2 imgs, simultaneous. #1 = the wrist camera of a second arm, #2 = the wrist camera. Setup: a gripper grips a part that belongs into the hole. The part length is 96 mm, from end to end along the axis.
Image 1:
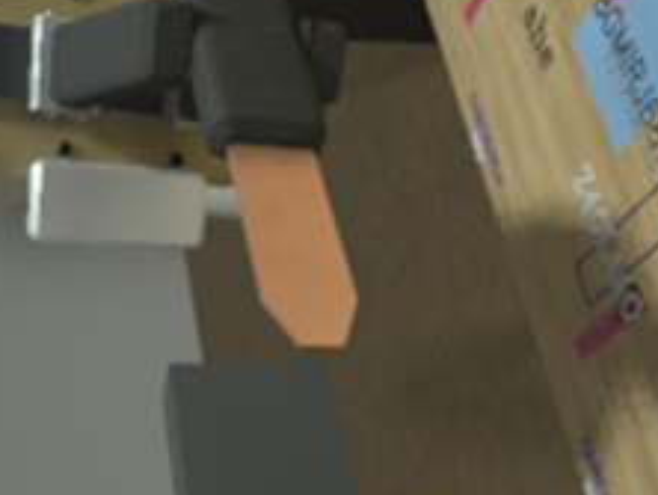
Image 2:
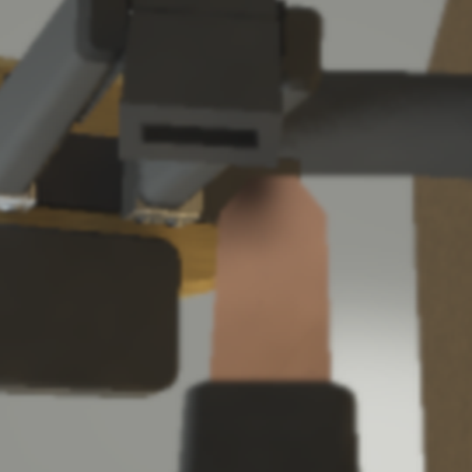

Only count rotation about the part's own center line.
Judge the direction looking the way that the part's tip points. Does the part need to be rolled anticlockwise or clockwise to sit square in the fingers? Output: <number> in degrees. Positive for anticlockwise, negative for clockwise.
0
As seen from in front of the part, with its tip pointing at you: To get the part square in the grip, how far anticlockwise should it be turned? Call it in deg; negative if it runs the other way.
0
